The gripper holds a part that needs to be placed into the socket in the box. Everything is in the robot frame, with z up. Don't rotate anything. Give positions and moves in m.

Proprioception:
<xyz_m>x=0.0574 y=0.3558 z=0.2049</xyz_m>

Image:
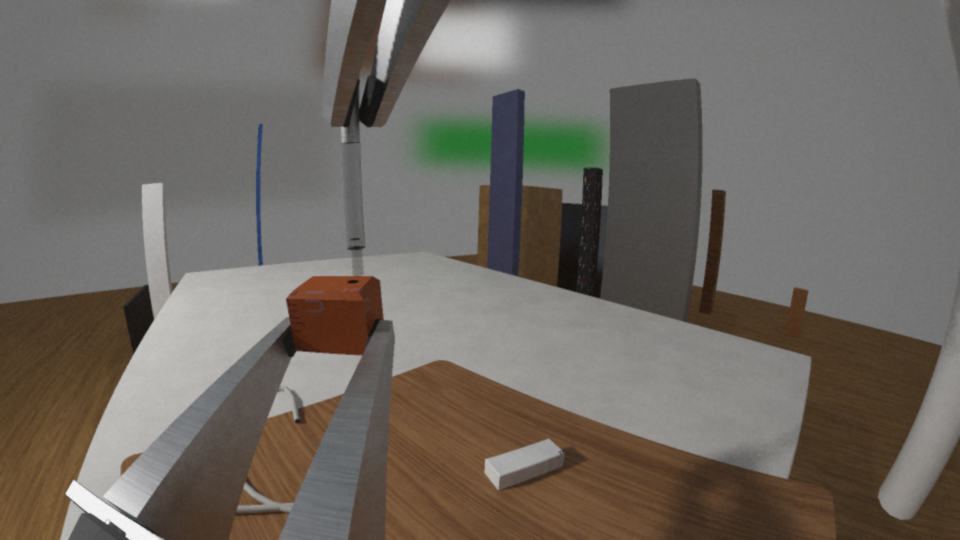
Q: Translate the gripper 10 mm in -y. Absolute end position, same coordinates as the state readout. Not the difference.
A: x=0.0574 y=0.3458 z=0.2049
